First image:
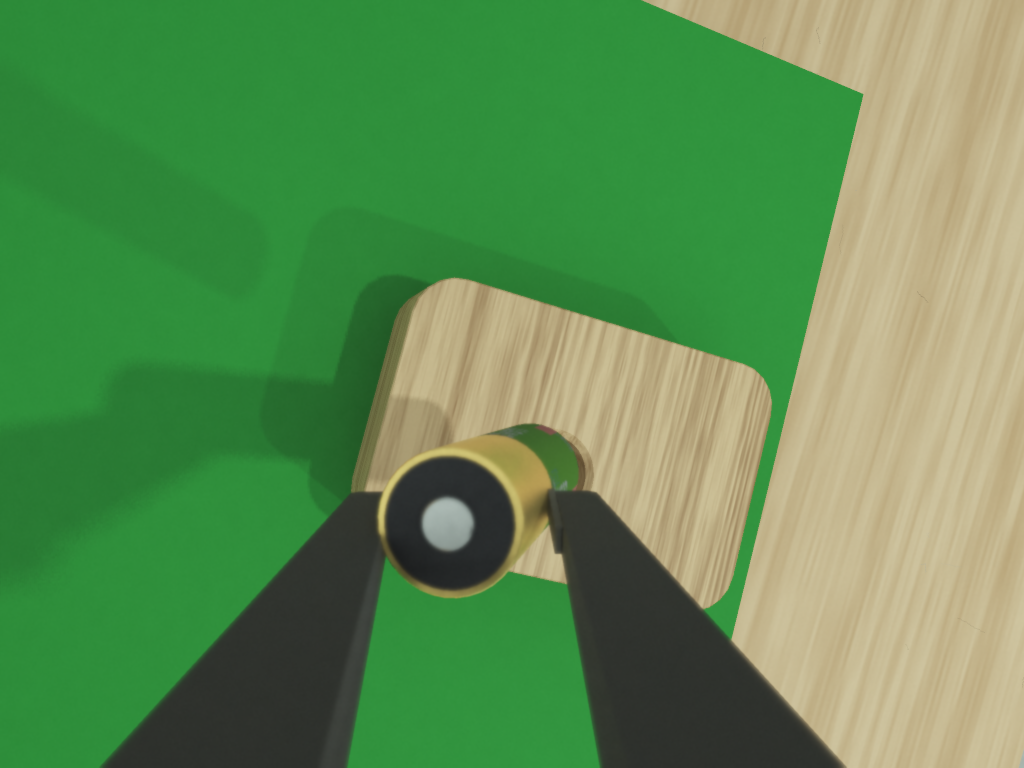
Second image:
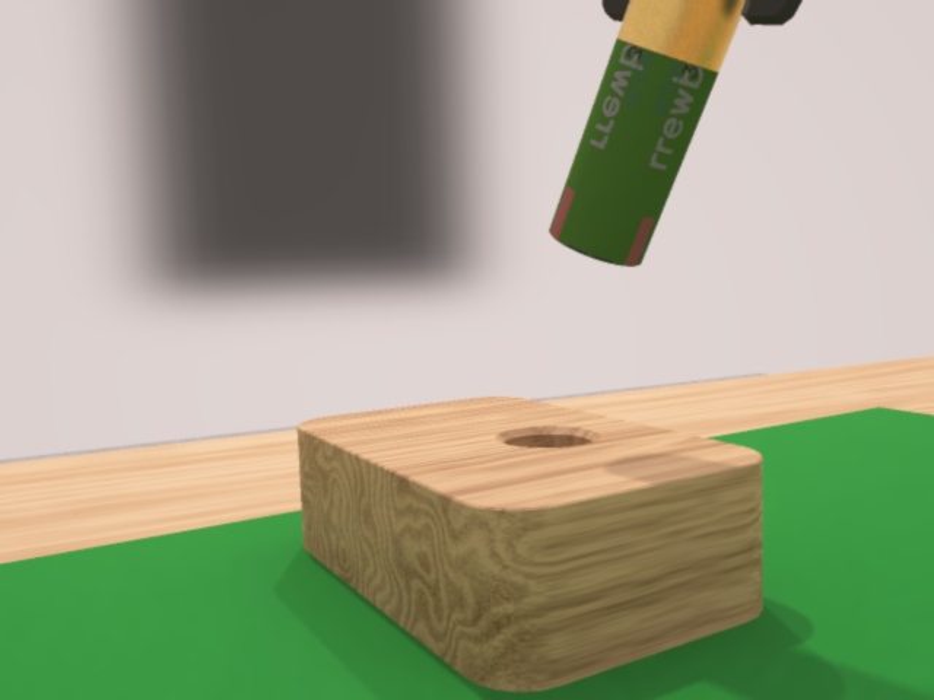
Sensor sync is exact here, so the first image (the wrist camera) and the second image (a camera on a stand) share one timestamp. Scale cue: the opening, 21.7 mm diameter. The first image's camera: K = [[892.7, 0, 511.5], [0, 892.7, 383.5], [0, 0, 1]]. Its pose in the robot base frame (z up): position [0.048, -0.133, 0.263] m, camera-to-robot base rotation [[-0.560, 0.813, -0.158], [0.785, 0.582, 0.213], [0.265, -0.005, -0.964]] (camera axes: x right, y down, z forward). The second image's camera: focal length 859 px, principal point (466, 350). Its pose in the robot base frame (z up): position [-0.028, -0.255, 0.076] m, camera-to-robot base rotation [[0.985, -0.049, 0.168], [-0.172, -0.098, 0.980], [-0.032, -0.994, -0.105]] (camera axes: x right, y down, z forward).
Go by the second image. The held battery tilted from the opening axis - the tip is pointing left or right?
left
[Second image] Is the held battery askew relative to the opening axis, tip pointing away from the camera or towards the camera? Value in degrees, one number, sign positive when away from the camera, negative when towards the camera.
16
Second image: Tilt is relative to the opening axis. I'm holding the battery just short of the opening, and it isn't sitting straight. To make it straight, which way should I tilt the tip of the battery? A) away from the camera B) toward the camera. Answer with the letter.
B
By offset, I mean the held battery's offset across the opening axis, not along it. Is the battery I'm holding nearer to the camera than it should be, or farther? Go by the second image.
It's nearer than it should be.
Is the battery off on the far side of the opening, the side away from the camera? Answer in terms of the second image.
No
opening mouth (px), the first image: (550, 475)
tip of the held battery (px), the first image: (530, 471)
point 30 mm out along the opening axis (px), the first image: (588, 486)
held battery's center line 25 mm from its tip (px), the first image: (509, 485)
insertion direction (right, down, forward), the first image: [-0.26, 0.01, 0.96]
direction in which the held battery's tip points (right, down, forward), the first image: [0.18, -0.01, 0.98]
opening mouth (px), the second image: (547, 436)
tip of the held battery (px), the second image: (594, 247)
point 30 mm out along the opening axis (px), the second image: (544, 311)
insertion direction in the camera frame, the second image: [0.03, 0.99, 0.11]
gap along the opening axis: 44.4 mm
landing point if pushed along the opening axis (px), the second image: (598, 450)
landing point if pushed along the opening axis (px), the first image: (482, 456)
